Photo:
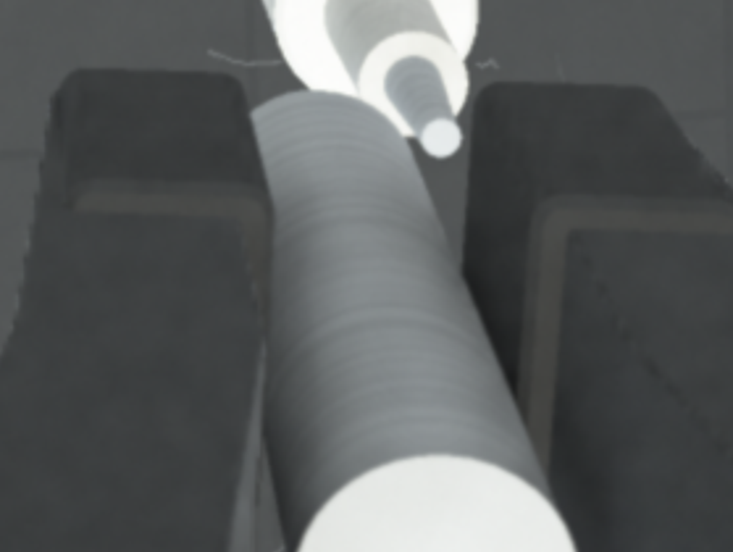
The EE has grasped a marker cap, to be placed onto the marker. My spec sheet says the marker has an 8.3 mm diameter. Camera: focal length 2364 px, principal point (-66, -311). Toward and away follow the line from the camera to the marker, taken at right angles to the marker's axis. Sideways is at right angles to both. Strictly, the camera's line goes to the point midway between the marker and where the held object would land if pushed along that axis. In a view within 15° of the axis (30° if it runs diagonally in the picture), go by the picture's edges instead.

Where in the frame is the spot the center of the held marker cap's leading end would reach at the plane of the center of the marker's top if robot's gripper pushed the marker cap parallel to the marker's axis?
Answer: (296, 127)
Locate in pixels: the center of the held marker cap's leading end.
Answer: (315, 182)
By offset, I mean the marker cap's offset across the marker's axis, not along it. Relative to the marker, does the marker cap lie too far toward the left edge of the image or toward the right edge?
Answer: It lies too far toward the left edge.
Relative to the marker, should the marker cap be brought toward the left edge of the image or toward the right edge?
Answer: It should be brought toward the right edge.
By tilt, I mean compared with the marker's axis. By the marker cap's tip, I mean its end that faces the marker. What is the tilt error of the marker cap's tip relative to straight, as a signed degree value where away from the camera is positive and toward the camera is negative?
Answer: -2.5°
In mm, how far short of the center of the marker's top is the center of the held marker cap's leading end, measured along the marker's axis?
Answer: 9.9 mm
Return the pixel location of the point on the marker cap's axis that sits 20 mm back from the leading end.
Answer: (361, 335)
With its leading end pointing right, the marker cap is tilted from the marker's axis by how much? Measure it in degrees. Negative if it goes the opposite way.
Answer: 1.3
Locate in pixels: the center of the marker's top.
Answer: (441, 137)
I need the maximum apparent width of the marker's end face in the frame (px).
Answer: 39
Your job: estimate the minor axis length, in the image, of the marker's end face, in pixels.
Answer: 36
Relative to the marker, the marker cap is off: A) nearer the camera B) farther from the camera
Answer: A
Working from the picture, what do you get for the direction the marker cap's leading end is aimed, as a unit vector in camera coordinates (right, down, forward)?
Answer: [0.04, -0.20, 0.98]
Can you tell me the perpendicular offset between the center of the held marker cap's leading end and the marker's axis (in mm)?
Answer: 9.4
